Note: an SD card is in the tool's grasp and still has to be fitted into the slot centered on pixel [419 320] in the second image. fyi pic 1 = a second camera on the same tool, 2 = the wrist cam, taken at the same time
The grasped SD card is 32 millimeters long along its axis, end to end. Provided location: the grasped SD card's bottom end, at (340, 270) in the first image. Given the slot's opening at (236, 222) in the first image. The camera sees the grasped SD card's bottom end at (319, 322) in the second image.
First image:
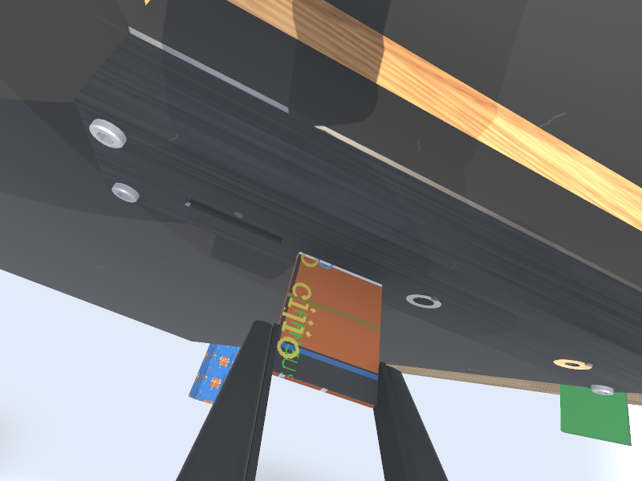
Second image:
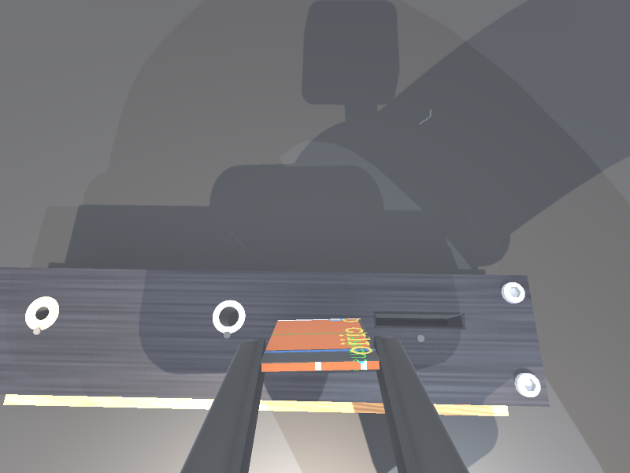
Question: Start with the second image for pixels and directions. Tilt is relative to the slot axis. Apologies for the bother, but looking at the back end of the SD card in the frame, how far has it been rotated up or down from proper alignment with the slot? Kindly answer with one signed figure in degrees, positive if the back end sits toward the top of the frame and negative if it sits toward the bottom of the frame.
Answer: -20°

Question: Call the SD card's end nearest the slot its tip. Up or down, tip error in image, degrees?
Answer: Up 20°

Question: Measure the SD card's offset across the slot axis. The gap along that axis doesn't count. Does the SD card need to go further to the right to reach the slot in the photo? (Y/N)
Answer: Y

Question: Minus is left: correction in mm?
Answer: 30 mm

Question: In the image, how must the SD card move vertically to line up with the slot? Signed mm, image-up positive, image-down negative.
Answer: +1 mm

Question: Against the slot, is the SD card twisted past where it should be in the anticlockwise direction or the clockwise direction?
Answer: anticlockwise

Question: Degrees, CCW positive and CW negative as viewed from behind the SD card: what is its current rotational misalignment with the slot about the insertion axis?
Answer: 2°
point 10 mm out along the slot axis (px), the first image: (220, 257)
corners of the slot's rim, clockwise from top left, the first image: (187, 198), (283, 239), (280, 243), (187, 204)
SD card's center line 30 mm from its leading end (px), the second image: (320, 362)
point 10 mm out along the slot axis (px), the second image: (429, 316)
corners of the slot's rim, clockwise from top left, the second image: (376, 313), (461, 314), (463, 326), (376, 325)
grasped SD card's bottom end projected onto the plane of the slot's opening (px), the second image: (319, 323)
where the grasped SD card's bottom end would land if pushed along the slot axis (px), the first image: (341, 264)

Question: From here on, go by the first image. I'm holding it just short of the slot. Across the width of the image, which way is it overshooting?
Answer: To the right.

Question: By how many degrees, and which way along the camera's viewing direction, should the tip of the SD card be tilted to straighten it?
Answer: 20° toward the camera

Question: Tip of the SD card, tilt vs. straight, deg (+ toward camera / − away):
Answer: -20°
